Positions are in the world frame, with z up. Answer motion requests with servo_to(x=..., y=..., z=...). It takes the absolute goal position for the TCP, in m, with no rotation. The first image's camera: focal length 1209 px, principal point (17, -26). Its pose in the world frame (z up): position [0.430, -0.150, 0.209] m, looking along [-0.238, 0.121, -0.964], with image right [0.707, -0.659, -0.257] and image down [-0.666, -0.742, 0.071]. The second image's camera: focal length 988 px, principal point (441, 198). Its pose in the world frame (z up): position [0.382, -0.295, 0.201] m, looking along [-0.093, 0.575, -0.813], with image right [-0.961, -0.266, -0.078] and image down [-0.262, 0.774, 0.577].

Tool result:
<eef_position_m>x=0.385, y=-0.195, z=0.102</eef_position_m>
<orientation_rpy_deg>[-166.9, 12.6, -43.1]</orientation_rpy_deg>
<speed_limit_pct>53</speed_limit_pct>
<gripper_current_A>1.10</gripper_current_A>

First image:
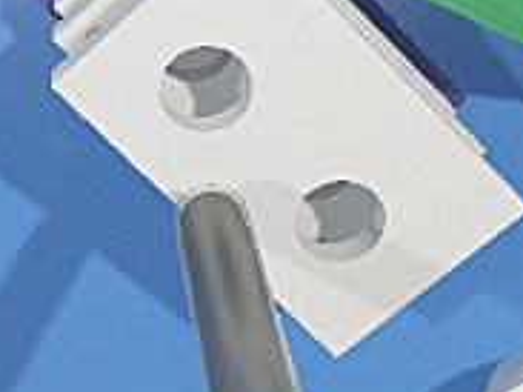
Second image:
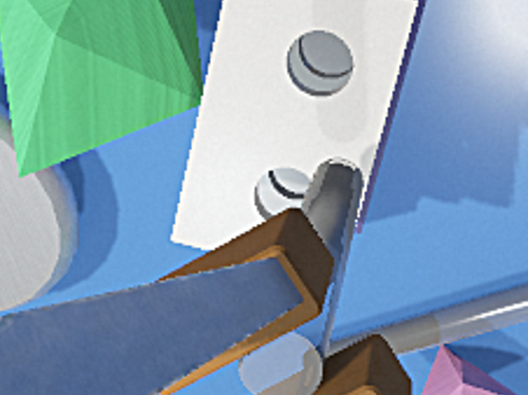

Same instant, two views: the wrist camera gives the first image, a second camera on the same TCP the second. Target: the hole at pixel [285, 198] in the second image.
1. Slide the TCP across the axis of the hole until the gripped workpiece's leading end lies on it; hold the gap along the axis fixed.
servo_to(x=0.395, y=-0.185, z=0.105)

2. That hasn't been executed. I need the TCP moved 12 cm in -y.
servo_to(x=0.385, y=-0.315, z=0.102)
